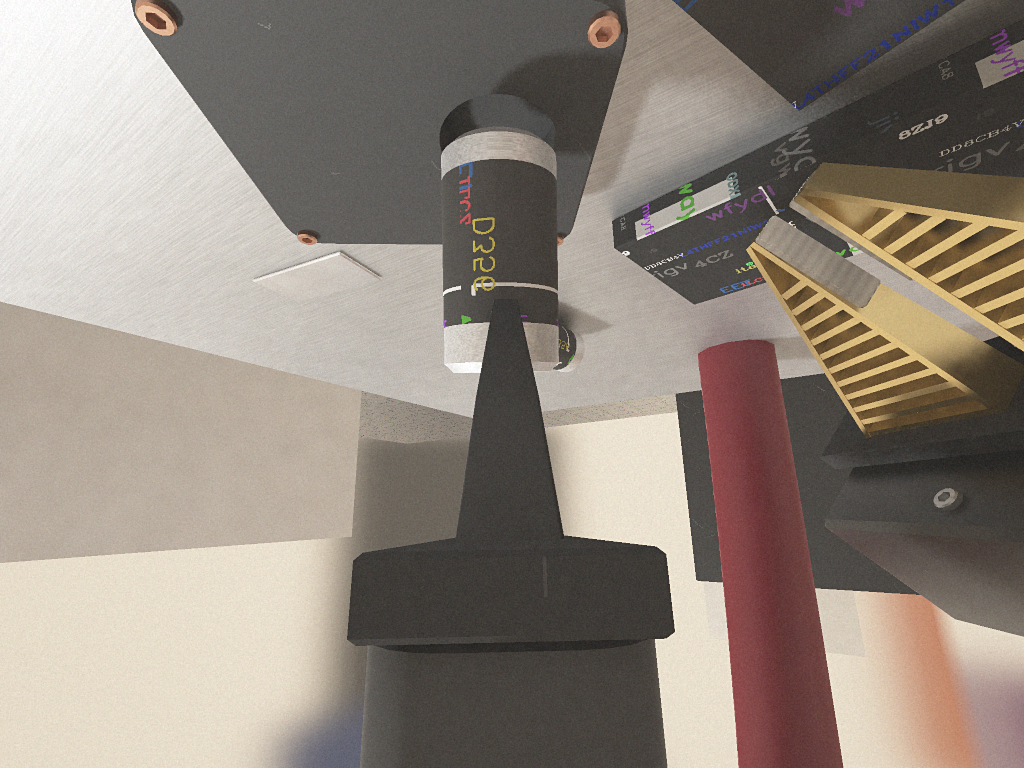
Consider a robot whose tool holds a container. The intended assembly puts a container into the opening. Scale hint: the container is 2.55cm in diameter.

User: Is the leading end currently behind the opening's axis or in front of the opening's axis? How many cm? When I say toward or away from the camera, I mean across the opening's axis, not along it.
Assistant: In front, 0.8 cm
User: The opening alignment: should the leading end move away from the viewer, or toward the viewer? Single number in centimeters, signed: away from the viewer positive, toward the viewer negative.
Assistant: +0.8
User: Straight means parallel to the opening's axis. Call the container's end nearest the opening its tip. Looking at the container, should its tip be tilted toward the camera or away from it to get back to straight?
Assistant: away
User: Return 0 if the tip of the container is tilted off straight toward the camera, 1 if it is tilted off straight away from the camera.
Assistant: 0
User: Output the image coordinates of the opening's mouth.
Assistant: (498, 144)
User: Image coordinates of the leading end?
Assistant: (498, 152)
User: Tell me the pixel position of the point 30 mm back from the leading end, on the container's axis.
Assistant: (500, 287)
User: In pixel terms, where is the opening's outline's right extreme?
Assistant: (556, 144)
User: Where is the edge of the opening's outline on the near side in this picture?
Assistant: (497, 94)
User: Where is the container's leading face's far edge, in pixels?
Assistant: (498, 173)
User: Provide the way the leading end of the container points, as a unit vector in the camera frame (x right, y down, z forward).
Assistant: [-0.01, -1.00, -0.02]
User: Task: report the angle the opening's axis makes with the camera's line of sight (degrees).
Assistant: 48 degrees
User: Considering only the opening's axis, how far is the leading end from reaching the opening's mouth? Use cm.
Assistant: 0.9 cm
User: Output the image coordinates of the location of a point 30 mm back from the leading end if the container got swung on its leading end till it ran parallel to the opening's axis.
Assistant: (500, 274)
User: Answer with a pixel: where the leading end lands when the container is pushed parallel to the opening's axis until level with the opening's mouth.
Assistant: (498, 117)
